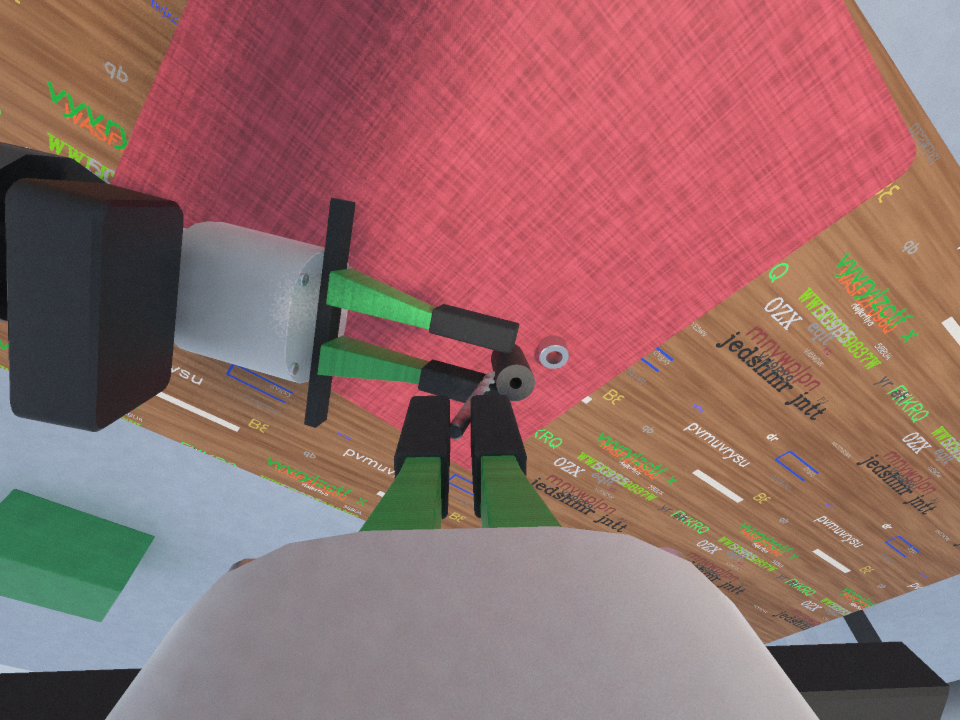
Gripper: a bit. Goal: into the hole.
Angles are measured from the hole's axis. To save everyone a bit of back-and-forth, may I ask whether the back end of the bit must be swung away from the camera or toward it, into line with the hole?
Away

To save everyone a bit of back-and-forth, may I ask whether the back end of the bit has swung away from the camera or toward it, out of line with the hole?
Toward

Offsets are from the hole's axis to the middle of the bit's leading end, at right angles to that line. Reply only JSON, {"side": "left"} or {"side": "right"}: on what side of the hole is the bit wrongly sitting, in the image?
{"side": "left"}

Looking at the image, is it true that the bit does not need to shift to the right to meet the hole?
No

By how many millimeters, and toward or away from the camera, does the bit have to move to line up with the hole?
5.1 mm away from the camera.

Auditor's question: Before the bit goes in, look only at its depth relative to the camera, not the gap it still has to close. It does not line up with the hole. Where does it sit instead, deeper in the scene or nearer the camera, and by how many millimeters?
Nearer the camera, 5.1 mm

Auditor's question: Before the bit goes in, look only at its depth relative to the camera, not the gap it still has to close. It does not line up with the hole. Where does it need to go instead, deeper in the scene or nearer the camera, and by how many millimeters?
Deeper in the scene, 5.1 mm

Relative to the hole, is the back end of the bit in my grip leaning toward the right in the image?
No

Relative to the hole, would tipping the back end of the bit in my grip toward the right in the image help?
Yes
